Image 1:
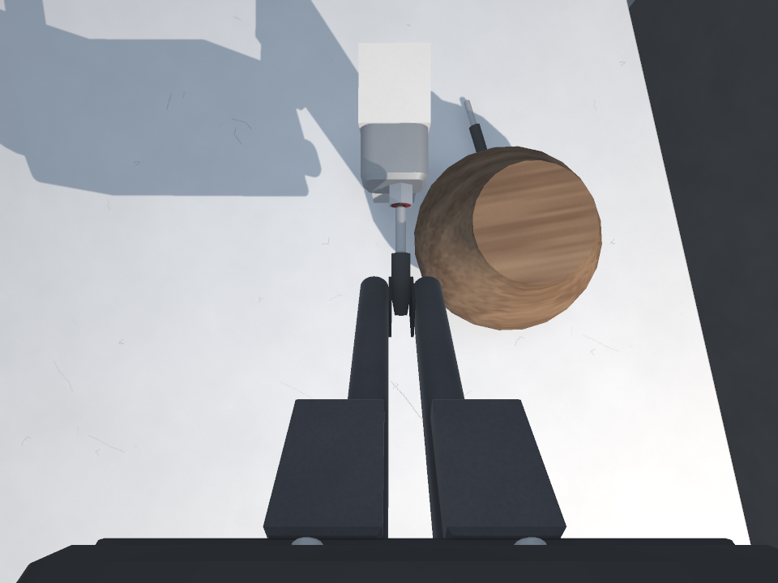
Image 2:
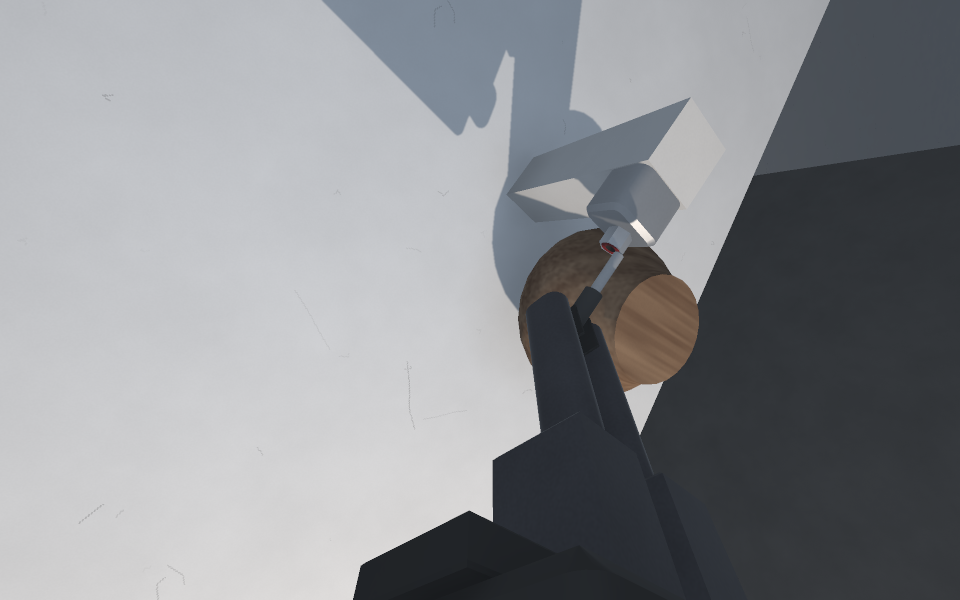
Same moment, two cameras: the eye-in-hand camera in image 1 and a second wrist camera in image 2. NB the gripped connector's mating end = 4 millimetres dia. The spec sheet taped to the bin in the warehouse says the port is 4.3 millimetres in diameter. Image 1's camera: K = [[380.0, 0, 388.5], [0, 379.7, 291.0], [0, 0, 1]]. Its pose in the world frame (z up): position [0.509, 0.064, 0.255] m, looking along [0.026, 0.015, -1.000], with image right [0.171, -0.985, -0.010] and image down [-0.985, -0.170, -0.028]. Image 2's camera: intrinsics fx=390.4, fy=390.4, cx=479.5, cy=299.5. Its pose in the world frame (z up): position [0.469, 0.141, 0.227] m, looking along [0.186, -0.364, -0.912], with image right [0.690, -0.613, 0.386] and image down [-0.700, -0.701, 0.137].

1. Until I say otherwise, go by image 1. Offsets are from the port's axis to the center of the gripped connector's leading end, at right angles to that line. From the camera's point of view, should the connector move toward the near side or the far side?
Toward the far side.
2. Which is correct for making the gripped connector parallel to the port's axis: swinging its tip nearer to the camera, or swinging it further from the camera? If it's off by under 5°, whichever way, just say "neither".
neither
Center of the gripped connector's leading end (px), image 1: [400, 207]
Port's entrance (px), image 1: [400, 205]
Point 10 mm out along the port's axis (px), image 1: [400, 230]
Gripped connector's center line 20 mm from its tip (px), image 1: [400, 258]
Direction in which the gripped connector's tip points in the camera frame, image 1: [0.00, -1.00, 0.03]
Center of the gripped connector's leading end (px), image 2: [619, 253]
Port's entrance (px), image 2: [610, 248]
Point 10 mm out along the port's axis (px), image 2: [596, 268]
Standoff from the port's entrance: 2 mm
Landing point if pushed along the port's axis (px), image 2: [622, 248]
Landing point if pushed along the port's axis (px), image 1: [400, 201]
